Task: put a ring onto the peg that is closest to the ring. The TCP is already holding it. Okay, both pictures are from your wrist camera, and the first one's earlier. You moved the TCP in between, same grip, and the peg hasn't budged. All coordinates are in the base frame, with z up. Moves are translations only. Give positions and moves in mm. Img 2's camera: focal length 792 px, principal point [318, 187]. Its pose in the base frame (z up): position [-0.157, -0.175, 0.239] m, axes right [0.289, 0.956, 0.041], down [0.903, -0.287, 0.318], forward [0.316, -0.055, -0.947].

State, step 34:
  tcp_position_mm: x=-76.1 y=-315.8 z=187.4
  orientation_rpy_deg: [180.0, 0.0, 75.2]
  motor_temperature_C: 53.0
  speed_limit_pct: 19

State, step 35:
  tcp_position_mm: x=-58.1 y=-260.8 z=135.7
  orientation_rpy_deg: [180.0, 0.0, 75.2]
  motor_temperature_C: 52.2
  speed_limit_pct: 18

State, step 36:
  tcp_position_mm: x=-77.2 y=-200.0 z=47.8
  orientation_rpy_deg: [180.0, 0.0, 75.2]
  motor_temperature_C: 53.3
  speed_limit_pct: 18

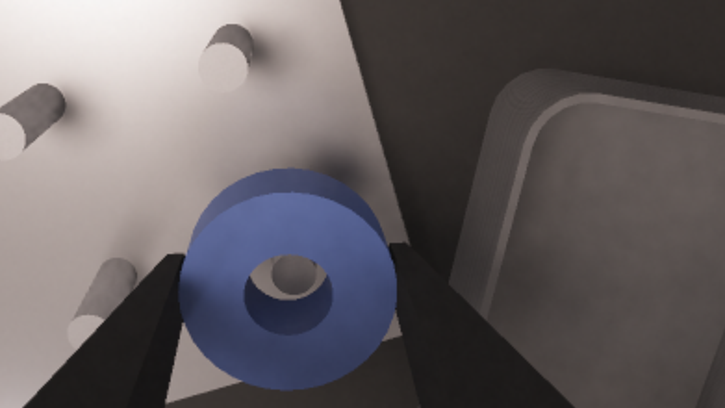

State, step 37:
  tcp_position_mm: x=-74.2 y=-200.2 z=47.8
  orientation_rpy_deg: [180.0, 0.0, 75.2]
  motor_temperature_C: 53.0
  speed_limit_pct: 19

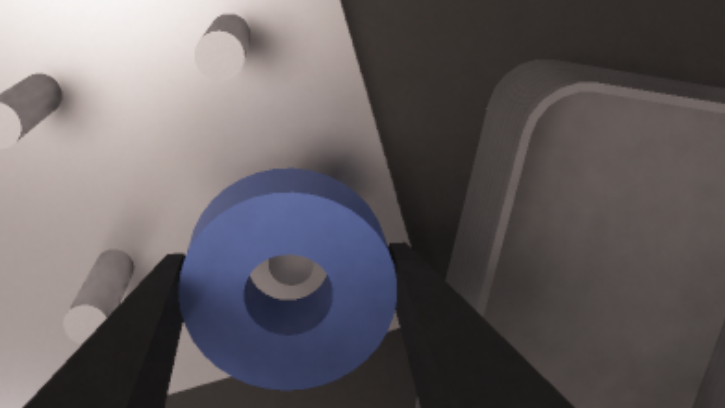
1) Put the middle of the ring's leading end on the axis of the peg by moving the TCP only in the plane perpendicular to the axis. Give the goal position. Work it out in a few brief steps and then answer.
Now at x=-74.2 y=-200.2 z=47.8
Move by x=0.8 y=0.6 z=0.0
x: -74.2 + 0.8 = -73.4
y: -200.2 + 0.6 = -199.6
z: 47.8 + 0.0 = 47.8
=> x=-73.4 y=-199.6 z=47.8
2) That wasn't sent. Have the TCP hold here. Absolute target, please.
x=-74.2 y=-200.2 z=47.8
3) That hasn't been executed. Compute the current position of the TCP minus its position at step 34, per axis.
x=1.9 y=115.6 z=-139.6
